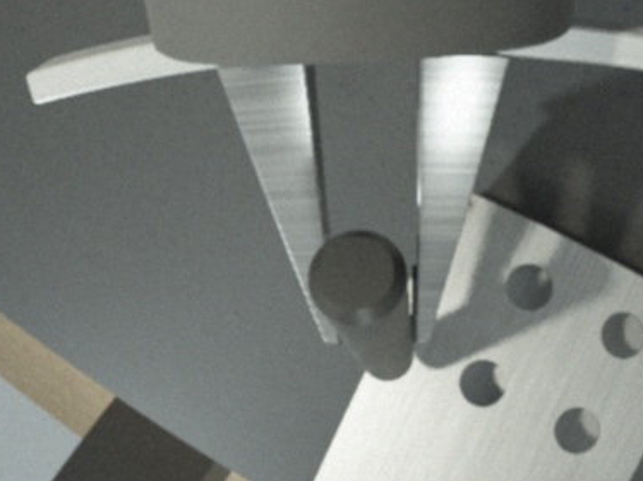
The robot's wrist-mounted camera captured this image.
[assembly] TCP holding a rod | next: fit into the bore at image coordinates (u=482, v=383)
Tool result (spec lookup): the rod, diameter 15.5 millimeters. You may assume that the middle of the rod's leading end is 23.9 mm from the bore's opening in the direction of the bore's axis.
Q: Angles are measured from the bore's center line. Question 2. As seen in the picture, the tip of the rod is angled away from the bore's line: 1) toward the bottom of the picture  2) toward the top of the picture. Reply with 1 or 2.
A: 1
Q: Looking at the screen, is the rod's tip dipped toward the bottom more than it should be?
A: Yes
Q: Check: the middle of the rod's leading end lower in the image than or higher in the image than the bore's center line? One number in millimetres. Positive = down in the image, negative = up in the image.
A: -9
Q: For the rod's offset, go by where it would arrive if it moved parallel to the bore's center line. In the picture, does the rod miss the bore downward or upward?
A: It misses upward in the picture.
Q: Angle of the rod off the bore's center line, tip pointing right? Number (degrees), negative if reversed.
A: -5
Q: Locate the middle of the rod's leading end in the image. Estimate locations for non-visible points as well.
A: [387, 356]
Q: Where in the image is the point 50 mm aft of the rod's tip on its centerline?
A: [373, 318]
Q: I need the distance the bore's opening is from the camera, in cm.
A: 18.8 cm
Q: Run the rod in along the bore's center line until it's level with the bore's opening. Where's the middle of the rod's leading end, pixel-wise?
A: [398, 356]
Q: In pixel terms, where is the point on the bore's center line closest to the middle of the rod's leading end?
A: [483, 387]
